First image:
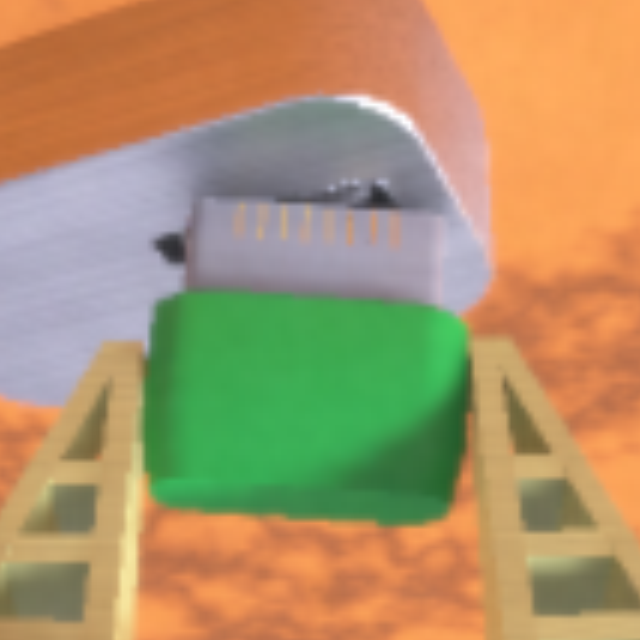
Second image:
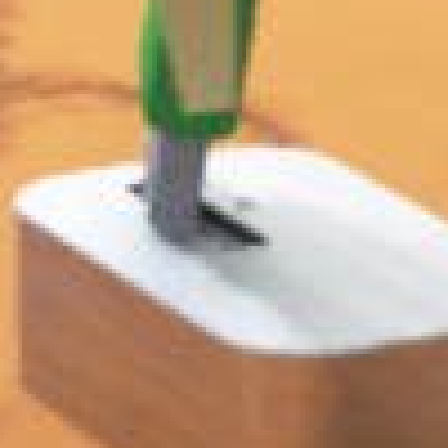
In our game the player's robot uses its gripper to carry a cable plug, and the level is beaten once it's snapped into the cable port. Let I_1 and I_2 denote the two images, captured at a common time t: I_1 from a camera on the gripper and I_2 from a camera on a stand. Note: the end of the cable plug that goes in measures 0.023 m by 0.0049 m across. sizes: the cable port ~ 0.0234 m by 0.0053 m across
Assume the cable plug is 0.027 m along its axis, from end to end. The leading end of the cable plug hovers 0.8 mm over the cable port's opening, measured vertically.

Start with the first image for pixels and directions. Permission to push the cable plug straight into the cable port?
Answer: No. Swing the cable plug's rear end 10 degrees nearer to the camera, pivoting on its leading end. Roll it 26 degrees anticlockwise, as seen from its rear end. Move the cable plug 4.2 mm to the left and 2.6 mm further from the camera. Then push it straight in.
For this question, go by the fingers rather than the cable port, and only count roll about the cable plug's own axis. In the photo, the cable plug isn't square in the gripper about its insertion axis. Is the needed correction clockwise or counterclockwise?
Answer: Counterclockwise
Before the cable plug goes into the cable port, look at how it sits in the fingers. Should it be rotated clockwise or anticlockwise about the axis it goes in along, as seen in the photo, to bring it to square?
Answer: It should be rotated anticlockwise.
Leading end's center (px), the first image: [317, 216]
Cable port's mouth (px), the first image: [272, 225]
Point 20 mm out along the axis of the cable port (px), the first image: [263, 410]
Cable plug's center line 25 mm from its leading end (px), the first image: [301, 476]
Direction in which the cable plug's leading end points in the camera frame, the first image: [0.07, -0.88, 0.47]
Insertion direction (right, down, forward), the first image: [0.03, -0.79, 0.61]
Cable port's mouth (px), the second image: [195, 214]
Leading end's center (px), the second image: [167, 193]
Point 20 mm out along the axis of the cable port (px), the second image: [196, 19]
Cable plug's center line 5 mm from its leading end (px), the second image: [176, 146]
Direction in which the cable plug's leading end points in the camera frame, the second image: [-0.19, 0.91, 0.36]
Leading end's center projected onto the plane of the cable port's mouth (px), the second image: [167, 201]
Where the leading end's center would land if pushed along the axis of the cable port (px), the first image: [317, 209]
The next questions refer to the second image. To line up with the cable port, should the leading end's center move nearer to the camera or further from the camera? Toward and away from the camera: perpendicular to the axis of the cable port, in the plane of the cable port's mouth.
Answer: Nearer
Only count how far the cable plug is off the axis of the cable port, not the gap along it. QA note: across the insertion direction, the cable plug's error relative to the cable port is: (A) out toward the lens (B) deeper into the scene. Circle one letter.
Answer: B
